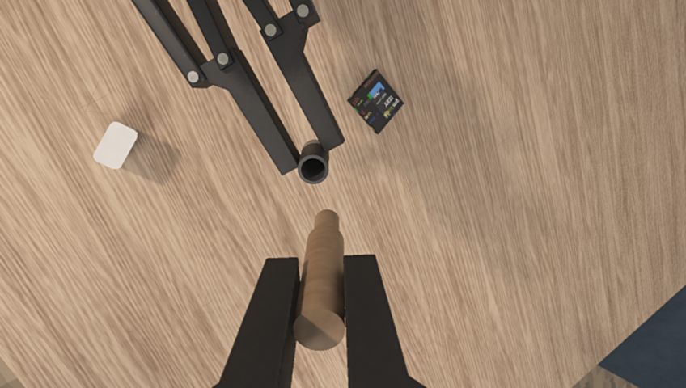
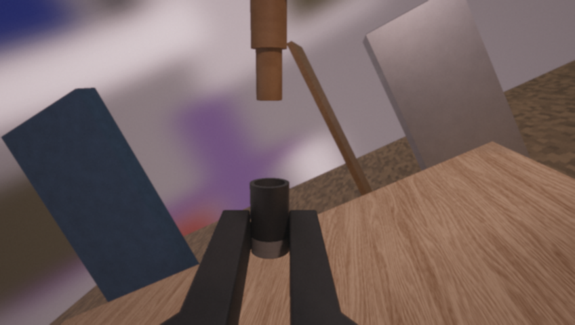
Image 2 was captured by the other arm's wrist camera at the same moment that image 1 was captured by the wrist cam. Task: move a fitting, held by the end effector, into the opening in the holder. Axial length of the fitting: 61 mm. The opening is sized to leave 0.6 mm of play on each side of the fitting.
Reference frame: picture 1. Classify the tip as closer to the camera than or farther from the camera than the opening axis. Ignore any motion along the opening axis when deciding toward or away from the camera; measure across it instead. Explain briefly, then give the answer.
Picture 1: tip at (327, 220), opening at (313, 169)
Picture 2: tip at (269, 100), opening at (269, 182)
Let g be the gap along the axis, d the offset away from picture 1's camera, and s the offset to the right in picture 1
s ≈ 7.0 mm
In picture 1 it looks 17.7 mm out along the axis: 0.34 g + 0.94 d - 0.06 s = 17.7
In picture 2 it looks 28.6 mm out along the axis: 0.97 g + 0.21 d + 0.15 s = 28.6
Solving: g = 26.3 mm, d = 9.8 mm
So: farther
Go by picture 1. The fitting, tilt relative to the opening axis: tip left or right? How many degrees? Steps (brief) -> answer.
Tip at (327, 220)
50 mm back along its center line: (321, 302)
If it were straight, that would be at (324, 306)
The difference has a component of 4.2 px left
At about 3.86 px/mm, that's 4.2 / 3.86 = 1.1 mm
Its rear end leans asin(1.1 / 50) = 1° that way, so its tip points right
So: right, 1°
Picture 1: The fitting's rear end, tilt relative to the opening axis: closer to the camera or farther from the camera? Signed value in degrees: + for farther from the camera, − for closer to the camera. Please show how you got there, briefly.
If it were straight, the fitting would be seen about 27° from end-on
It's seen about 25° from end-on
Its rear end leans 27 - 25 = 2° closer to the camera, so its tip points farther from the camera
So: -2
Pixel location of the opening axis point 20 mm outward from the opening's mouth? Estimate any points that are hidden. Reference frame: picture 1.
(310, 187)
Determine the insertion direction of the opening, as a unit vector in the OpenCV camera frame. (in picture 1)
[-0.02, -0.39, 0.92]
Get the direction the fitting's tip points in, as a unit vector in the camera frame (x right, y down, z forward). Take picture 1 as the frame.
[0.00, -0.37, 0.93]
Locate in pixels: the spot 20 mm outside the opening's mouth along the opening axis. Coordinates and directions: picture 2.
(268, 121)
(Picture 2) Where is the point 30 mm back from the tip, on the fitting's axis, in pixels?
(268, 7)
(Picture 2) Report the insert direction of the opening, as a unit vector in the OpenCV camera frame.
[0.00, 0.98, 0.20]
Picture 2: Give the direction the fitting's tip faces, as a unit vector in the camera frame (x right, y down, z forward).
[0.00, 0.97, 0.23]
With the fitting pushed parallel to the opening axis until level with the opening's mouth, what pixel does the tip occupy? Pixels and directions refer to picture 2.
(270, 174)
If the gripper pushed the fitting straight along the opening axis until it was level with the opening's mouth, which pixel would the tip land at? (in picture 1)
(328, 192)
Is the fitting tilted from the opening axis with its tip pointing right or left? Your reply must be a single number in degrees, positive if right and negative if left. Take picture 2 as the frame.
0
